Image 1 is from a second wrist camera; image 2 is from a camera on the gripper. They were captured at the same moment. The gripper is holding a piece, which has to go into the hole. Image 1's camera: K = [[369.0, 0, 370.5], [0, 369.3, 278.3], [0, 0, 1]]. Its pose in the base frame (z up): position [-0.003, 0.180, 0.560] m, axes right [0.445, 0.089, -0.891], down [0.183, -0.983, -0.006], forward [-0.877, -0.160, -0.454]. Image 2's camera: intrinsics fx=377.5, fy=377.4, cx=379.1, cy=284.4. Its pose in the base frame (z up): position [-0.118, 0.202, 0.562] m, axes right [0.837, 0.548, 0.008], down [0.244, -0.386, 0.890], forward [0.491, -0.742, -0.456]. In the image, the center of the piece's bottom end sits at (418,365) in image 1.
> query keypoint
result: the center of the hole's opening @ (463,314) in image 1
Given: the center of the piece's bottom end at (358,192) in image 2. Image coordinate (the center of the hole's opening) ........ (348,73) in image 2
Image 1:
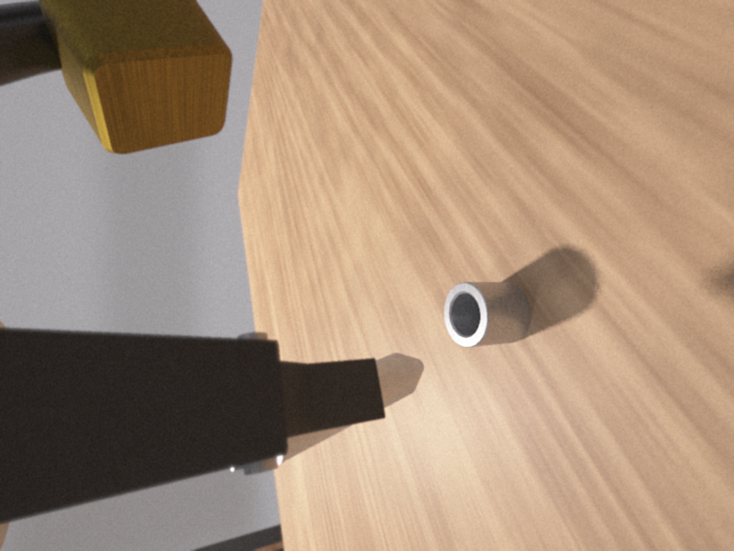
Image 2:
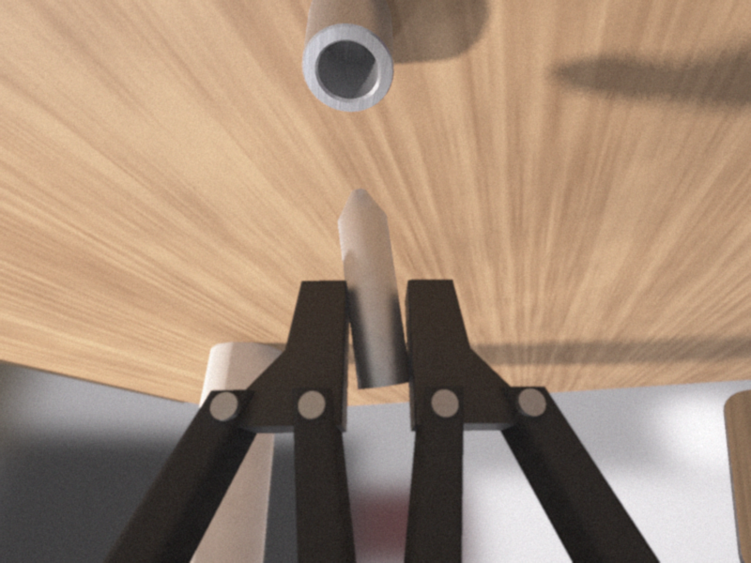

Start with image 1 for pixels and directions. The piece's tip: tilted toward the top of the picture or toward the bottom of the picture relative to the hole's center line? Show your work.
Tip at (418,365)
10 mm back along its center line: (393,377)
If it were straight, that would be at (387,369)
The difference has a component of 8.4 px toward the bottom of the picture
At about 3.87 px/mm, that's 8.4 / 3.87 = 2.2 mm
Its rear end leans asin(2.2 / 10) = 13° that way, so its tip points toward the top of the picture
Answer: Up
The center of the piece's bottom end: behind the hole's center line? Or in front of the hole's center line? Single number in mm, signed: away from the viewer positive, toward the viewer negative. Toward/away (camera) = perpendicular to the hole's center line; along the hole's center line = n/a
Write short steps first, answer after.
Image 1: tip at (418,365), hole at (463,314)
Image 2: tip at (358,192), hole at (348,73)
Let g be the gap along the axis, d the offset away from image 1's camera, and s the offset downward in image 1
s ≈ 14.0 mm
In image 1 it looks 13.3 mm out along the axis: 0.76 g + 0.65 d - 0.05 s = 13.3
In image 2 it looks 3.8 mm across the axis (right is positive): -1.0 d - 0.09 s = 3.8
Solving: g = 22.7 mm, d = -5.1 mm
Answer: -5.1
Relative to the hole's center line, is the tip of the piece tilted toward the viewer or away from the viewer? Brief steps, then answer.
Tip at (418,365)
10 mm back along its center line: (393,377)
If it were straight, that would be at (387,369)
The difference has a component of 3.2 px toward the viewer
At about 1.85 px/mm, that's 3.2 / 1.85 = 1.7 mm
Its rear end leans asin(1.7 / 10) = 10° that way, so its tip points away from the viewer
Answer: Away
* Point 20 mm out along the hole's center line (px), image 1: (412,317)
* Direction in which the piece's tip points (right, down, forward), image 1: [0.76, -0.17, 0.63]
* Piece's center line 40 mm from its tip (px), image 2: (381,361)
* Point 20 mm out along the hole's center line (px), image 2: (345,134)
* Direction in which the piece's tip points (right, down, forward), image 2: [-0.13, -0.97, 0.22]
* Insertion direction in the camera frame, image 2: [-0.01, -0.89, 0.46]
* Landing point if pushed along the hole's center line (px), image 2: (360,126)
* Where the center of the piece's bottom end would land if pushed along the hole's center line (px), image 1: (480,358)
